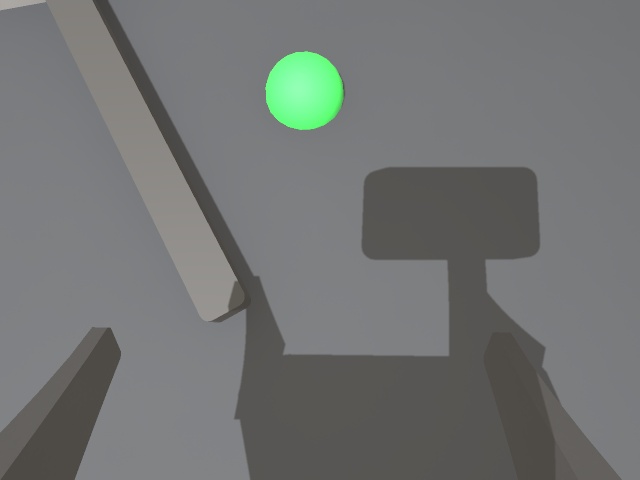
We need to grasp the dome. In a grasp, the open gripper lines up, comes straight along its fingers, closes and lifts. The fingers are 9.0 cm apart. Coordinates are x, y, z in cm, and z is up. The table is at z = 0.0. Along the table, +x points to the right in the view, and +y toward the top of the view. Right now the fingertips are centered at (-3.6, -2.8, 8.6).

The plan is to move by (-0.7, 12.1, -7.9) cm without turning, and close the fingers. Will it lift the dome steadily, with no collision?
Yes

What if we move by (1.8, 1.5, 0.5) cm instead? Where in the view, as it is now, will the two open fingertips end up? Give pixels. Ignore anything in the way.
(189, 273) and (567, 278)
